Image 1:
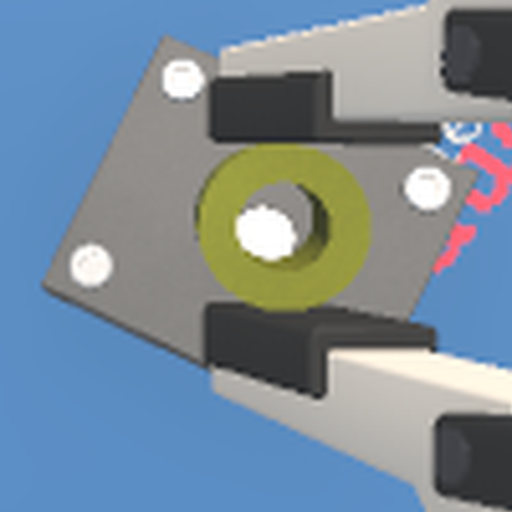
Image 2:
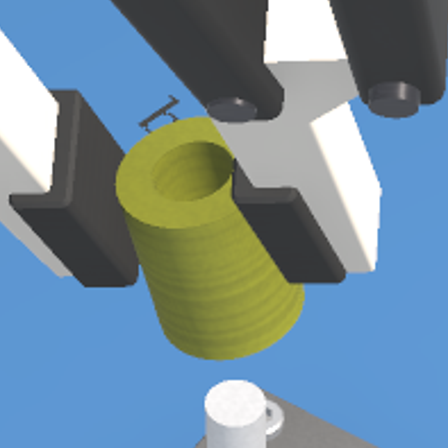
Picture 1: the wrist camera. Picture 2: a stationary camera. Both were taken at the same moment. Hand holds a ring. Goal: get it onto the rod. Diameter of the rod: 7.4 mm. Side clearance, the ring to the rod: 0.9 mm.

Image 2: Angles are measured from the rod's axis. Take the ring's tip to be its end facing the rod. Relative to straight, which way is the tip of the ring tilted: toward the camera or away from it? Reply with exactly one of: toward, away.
toward
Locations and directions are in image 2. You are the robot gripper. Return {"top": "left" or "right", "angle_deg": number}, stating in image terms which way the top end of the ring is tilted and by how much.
{"top": "left", "angle_deg": 10}
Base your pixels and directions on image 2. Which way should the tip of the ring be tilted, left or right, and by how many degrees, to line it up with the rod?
Left, 10 degrees
